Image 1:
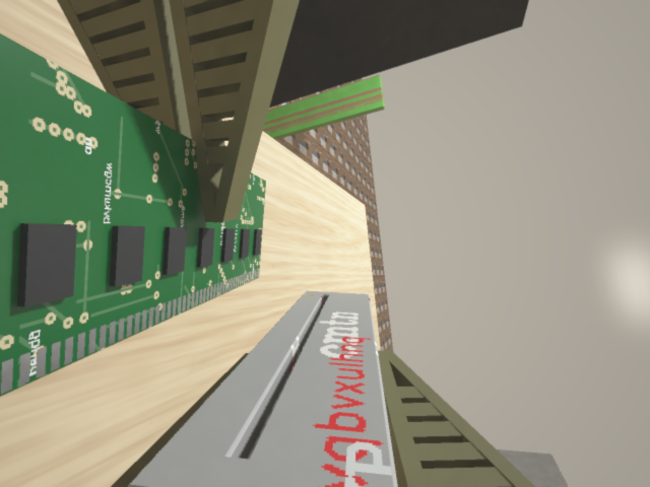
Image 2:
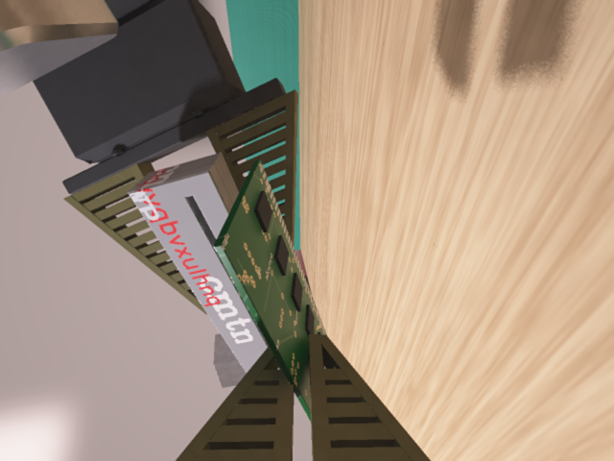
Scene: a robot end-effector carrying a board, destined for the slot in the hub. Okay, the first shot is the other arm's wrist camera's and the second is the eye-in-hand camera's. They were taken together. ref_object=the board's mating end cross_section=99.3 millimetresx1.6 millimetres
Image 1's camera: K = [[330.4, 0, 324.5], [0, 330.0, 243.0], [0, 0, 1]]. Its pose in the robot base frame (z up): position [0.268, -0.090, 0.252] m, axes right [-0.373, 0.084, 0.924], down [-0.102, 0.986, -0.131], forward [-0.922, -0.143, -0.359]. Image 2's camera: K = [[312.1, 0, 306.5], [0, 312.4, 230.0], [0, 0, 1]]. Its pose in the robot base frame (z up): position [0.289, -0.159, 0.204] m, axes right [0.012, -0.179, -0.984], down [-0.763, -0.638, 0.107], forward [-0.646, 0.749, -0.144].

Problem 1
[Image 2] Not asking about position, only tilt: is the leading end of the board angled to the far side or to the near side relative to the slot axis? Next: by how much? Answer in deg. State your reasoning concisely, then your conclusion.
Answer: If it were straight, the board would be seen about 44° from end-on
It's seen about 45° from end-on
Its tail end leans 45 - 44 = 1° to the far side, so its leading end points to the near side
Answer: 1 degree to the near side
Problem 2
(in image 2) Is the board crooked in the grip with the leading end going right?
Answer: yes
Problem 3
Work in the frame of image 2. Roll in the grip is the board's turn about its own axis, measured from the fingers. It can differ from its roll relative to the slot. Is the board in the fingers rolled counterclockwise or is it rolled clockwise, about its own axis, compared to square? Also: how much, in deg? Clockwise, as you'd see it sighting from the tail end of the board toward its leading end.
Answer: 16 degrees counterclockwise
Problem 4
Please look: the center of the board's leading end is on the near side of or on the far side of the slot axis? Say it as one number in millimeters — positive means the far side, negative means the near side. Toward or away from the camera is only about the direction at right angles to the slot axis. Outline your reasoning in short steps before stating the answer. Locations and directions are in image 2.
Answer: Image 2: leading end at [307, 289], slot at [247, 304]
Image 1: leading end at [196, 305], slot at [306, 329]
Let g be the gap along the axis, d the offset away from image 2's camera, and s the offset to the right in image 2
s ≈ 21.6 mm
In image 2 it looks -8.7 mm out along the axis: 0.74 g + 0.67 d - 0.08 s = -8.7
In image 1 it looks 5.4 mm out along the axis: 0.96 g + 0.25 d + 0.15 s = 5.4
Solving: g = 7.0 mm, d = -18.1 mm
Answer: -18.1
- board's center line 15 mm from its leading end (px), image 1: [200, 245]
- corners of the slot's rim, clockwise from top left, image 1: [322, 295], [327, 295], [252, 443], [237, 441]
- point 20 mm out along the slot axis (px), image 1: [309, 255]
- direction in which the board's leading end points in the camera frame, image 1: [-0.08, 1.00, 0.04]
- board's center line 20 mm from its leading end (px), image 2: [304, 336]
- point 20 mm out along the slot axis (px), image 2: [238, 348]
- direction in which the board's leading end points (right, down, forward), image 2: [0.04, -0.56, 0.83]
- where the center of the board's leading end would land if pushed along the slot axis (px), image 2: [307, 276]
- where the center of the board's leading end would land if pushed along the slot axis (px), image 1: [195, 332]
